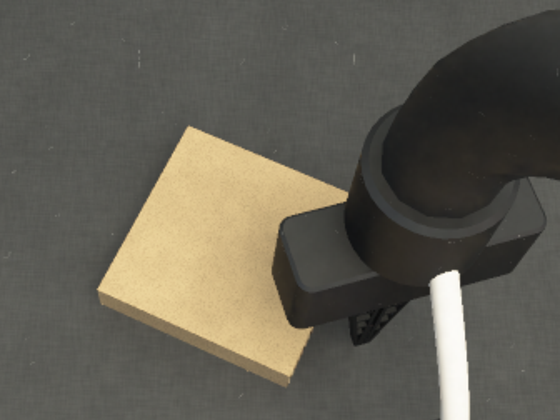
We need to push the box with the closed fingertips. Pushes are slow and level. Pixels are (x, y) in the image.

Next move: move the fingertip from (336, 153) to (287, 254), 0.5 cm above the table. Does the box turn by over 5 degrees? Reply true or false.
true

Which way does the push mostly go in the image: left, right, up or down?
down
